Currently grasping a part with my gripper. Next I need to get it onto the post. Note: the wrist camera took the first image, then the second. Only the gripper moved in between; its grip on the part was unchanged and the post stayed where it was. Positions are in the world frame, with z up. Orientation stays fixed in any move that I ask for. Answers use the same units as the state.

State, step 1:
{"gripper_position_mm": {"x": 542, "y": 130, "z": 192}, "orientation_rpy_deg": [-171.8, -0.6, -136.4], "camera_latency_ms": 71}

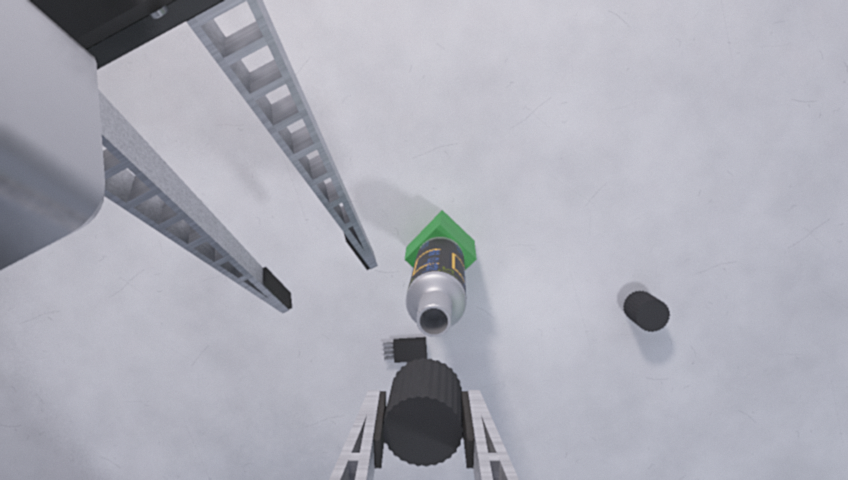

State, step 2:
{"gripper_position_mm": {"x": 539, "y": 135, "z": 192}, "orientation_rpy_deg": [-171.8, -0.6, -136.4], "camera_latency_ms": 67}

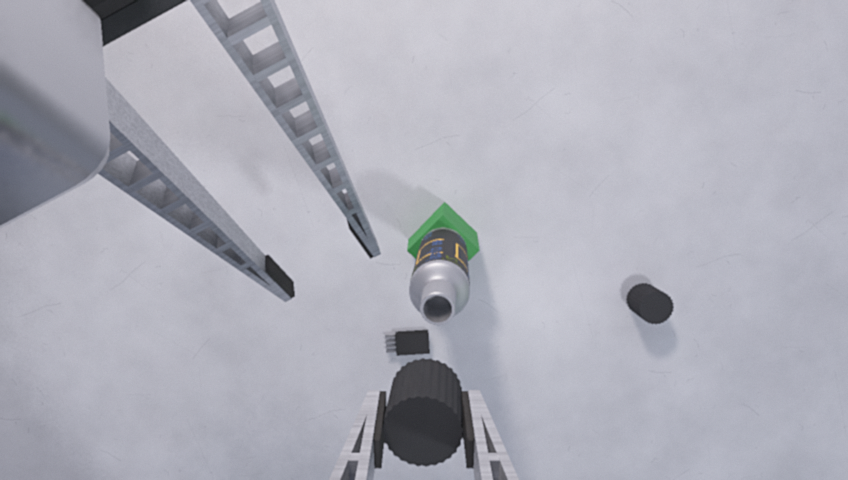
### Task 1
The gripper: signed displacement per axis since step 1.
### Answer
{"x": -3, "y": 5, "z": 0}
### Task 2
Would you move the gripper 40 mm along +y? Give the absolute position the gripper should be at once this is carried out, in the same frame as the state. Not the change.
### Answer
{"x": 539, "y": 175, "z": 192}
